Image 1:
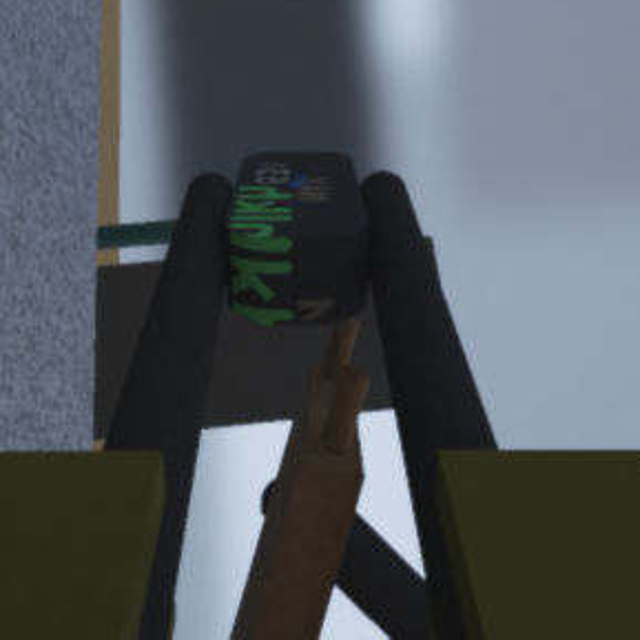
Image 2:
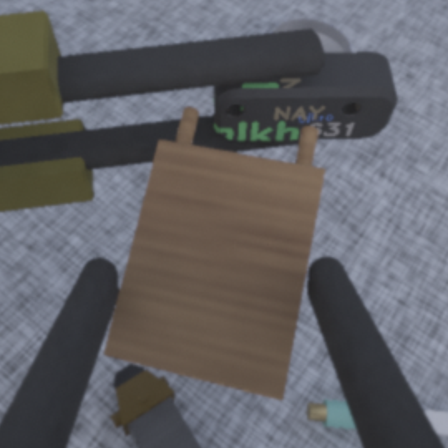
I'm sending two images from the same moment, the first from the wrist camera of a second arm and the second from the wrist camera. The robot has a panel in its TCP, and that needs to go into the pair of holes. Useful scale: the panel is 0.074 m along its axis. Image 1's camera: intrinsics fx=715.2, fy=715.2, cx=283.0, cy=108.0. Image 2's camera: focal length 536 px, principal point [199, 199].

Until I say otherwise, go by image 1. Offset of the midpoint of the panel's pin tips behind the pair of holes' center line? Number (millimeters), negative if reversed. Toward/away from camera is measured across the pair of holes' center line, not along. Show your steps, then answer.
Image 1: leading end at [352, 340], pair of holes at [320, 271]
Image 2: leading end at [250, 118], pair of holes at [293, 110]
Let g be the gap along the axis, d the offset away from image 1's camera, and s the offset to the right in image 1
s ≈ 6.1 mm
In image 1 it looks 12.2 mm out along the axis: 0.92 g - 0.4 d + 0.01 s = 12.2
In image 2 it looks -12.7 mm across the axis (right is positive): 0.99 d + 0.14 s = -12.7
Solving: g = 7.2 mm, d = -13.7 mm
Final answer: -13.7
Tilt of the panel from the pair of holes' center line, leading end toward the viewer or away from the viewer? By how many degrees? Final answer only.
away, 15°
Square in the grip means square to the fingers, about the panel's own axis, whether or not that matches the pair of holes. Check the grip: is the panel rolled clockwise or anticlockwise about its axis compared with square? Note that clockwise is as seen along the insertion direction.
anticlockwise
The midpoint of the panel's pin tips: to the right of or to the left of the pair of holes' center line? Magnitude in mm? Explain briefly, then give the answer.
Leading end at [352, 340], pair of holes at [320, 271]
Gap along the axis ≈ 7.3 mm
Pushed straight in, it lands at [352, 302]
Its miss has a component of 32.1 px to the right
Scale that way ≈ 5.27 px/mm
Offset = 32.1 / 5.27 = 6.1 mm
Final answer: right, 6.1 mm
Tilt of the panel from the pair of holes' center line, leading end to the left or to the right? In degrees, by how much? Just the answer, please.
right, 16°
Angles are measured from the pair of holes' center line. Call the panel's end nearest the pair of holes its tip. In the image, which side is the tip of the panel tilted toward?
Right
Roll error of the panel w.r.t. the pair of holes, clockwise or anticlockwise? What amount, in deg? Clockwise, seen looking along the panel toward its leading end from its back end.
anticlockwise, 4°
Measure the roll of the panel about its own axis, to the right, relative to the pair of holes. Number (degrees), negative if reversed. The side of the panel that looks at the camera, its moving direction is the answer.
-4
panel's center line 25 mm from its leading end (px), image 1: [313, 474]
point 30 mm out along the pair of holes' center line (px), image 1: [320, 406]
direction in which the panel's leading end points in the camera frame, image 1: [0.28, -0.96, 0.04]
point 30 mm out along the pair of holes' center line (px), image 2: [302, 193]
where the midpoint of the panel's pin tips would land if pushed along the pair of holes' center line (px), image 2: [249, 99]
